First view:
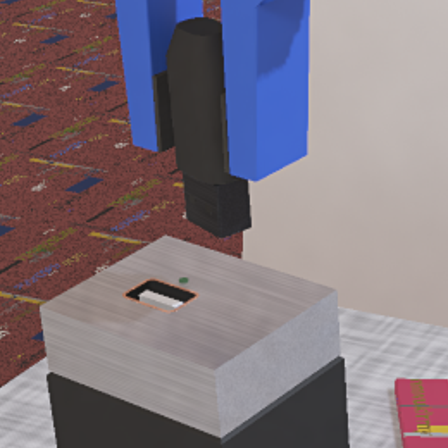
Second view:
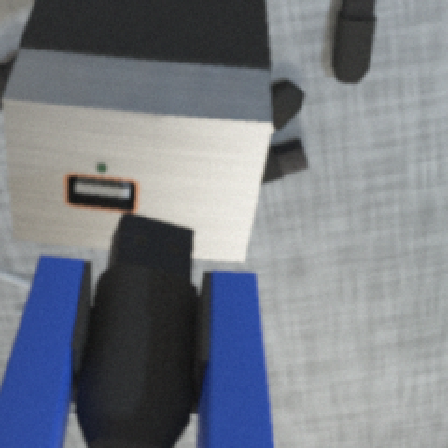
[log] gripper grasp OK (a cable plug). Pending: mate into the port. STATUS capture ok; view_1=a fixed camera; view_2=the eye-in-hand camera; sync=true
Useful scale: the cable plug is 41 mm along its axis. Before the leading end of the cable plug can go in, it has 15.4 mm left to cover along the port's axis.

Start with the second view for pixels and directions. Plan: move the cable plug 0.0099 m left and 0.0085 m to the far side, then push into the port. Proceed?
No. Roll the cable plug 14° counterclockwise, as seen from its back end. Then make that move, and push it straight in.
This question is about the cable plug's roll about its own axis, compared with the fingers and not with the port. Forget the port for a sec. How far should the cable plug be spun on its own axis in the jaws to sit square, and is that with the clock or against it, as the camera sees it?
14 degrees against the clock
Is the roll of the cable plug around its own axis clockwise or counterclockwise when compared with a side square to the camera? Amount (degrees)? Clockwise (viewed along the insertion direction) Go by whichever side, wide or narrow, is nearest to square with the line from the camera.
14° clockwise
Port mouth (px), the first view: (160, 295)
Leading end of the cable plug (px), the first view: (219, 223)
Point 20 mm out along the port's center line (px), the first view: (150, 205)
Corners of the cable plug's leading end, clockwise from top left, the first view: (184, 219), (217, 207), (253, 227), (220, 239)
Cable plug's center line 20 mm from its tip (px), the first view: (211, 129)
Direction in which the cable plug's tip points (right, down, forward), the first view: [0.04, 0.87, 0.49]
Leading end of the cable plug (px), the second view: (153, 233)
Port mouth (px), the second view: (101, 193)
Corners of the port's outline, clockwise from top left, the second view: (67, 174), (137, 181), (135, 211), (67, 204)
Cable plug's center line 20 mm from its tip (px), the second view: (142, 331)
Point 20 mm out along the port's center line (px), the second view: (86, 277)
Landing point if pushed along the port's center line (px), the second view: (159, 169)
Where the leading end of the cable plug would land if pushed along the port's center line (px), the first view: (225, 292)
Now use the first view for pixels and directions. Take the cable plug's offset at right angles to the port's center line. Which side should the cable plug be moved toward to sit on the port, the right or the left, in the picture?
left
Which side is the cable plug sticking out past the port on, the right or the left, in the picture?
right
